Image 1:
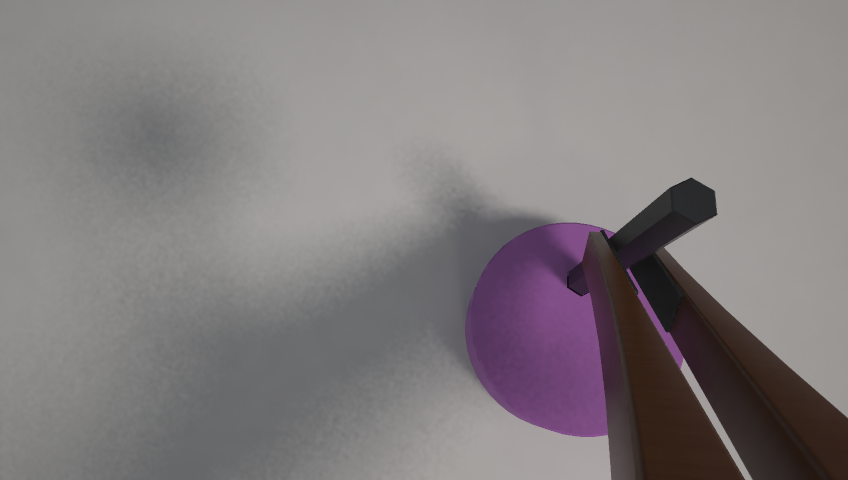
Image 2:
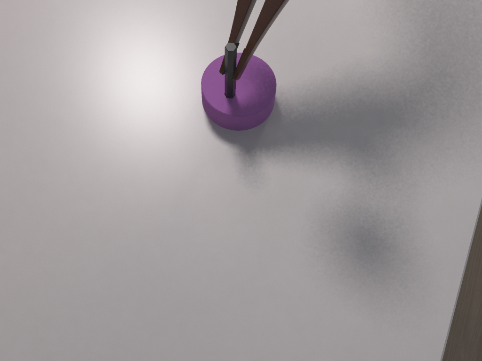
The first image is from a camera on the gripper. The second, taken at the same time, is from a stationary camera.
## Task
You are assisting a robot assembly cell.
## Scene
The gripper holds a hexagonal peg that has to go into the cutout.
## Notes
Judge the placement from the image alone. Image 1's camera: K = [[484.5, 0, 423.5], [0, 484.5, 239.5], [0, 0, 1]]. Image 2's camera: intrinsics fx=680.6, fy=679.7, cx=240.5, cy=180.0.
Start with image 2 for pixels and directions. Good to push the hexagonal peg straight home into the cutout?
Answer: Yes. It's lined up and straight, so guide it straight in.
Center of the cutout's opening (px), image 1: (580, 280)
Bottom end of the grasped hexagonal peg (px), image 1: (581, 280)
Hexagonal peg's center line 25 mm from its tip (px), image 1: (606, 263)
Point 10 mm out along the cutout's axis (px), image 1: (589, 274)
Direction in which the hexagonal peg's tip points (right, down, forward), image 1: [0.01, 0.29, 0.96]
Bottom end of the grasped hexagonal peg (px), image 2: (230, 93)
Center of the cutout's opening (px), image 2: (229, 94)
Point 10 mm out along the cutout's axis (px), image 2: (230, 88)
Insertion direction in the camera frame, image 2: [-0.02, 0.41, 0.91]
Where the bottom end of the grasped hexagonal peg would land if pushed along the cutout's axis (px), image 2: (230, 93)
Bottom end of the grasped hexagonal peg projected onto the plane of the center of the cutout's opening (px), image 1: (580, 281)
